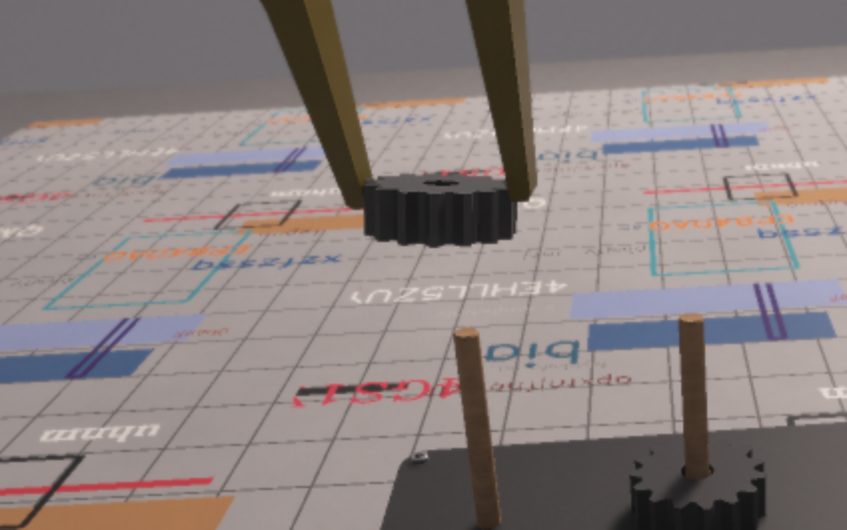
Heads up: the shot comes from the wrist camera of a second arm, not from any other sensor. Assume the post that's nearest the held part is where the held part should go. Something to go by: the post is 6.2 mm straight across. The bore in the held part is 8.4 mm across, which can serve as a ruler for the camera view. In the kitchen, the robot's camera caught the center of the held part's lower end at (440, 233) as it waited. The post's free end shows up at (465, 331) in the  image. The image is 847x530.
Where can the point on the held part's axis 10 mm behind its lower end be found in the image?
(441, 189)

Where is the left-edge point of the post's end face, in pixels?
(454, 333)

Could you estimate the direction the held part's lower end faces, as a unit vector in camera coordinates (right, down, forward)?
[-0.04, 0.98, 0.20]

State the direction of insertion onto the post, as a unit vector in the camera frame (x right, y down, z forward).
[0.05, 0.93, 0.36]

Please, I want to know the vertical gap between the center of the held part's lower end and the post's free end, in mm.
26 mm

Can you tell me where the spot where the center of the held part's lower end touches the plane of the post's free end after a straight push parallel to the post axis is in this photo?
(453, 335)

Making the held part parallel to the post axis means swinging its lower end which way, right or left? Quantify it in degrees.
right, 7 degrees

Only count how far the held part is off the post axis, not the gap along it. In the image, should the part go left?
No

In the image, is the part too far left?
Yes

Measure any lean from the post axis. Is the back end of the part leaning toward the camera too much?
No

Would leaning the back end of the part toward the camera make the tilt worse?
No
